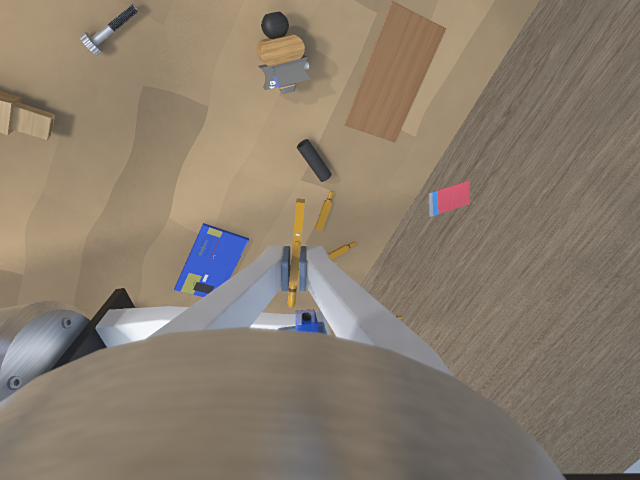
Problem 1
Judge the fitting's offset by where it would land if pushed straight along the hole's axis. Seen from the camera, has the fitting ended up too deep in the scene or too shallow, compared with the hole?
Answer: Too deep

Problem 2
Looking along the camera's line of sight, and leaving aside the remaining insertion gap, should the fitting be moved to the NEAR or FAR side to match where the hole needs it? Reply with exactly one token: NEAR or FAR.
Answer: NEAR

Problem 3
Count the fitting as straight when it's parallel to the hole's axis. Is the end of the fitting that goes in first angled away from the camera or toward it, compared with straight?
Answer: toward

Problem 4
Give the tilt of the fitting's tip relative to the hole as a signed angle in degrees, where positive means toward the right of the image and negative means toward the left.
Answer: -5°

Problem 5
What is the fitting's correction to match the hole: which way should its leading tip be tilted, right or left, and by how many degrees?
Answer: Right, 5 degrees

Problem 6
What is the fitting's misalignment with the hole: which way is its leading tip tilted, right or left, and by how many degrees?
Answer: Left, 5 degrees

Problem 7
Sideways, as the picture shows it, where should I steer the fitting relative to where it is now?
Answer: Further right

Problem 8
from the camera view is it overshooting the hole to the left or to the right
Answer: to the left

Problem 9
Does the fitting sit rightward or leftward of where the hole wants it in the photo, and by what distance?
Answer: Leftward, 5.8 mm
